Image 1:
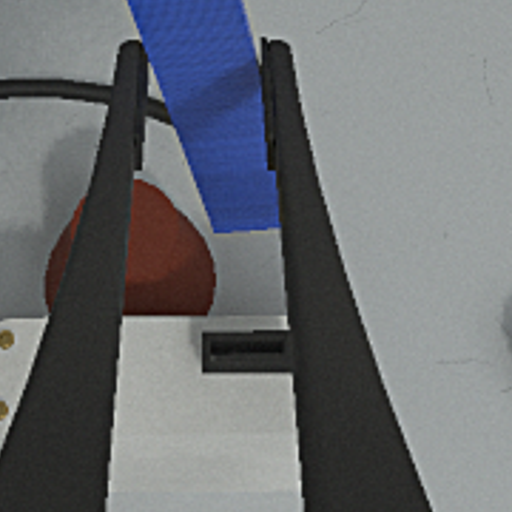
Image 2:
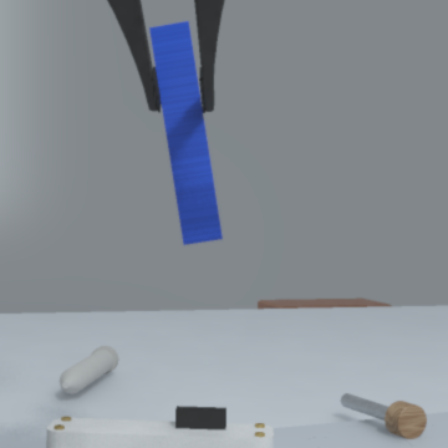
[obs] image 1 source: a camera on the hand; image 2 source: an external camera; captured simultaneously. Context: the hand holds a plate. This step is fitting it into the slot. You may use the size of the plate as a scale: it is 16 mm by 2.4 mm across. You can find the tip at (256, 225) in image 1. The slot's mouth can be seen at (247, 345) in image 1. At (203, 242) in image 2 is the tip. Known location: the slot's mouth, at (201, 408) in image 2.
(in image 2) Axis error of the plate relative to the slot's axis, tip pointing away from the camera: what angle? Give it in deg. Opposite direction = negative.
0
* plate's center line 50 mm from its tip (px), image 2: (184, 120)
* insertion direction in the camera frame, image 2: [-0.02, 1.00, 0.05]
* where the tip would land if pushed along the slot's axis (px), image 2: (200, 410)
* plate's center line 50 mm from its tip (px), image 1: (212, 83)
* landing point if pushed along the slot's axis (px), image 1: (247, 363)

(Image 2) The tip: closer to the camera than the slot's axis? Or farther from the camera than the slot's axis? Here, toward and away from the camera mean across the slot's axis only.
closer
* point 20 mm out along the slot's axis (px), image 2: (202, 360)
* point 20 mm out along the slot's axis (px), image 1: (249, 310)

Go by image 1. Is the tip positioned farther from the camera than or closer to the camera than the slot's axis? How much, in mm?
closer, 4 mm

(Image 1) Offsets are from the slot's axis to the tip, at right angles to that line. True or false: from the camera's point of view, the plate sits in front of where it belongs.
True
